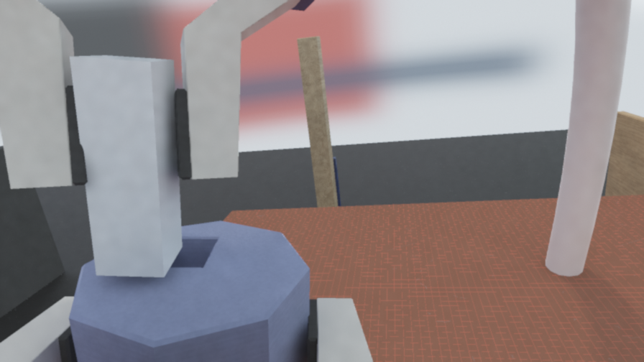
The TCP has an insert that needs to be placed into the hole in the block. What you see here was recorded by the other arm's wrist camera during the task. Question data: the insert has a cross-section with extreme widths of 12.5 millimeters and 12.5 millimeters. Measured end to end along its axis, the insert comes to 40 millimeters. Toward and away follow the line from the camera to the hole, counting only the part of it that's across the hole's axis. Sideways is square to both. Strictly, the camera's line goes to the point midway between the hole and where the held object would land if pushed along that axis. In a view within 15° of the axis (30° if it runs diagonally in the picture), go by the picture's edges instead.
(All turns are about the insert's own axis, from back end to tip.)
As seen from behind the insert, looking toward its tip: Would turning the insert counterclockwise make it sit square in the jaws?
yes
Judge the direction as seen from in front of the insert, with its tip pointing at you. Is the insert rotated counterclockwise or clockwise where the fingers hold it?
counterclockwise
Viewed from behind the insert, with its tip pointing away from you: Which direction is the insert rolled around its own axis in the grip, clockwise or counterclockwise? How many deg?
clockwise, 19°
